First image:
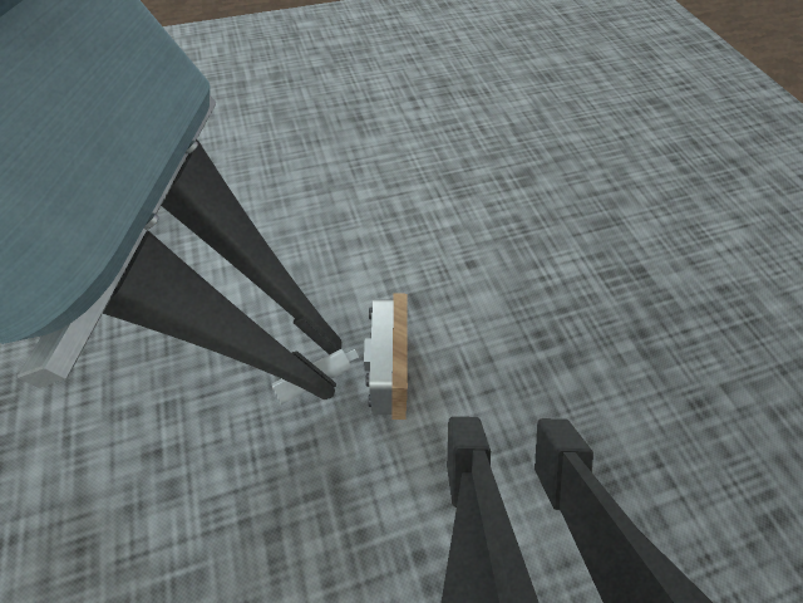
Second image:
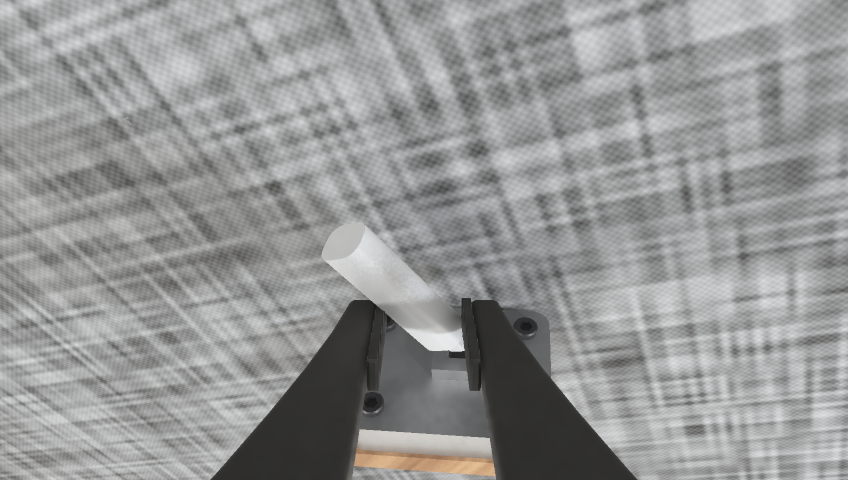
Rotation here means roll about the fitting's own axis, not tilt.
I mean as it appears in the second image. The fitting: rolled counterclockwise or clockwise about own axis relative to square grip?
clockwise

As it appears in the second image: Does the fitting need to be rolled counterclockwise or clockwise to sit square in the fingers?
counterclockwise

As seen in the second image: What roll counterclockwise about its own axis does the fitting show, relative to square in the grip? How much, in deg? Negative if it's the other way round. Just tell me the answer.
-21
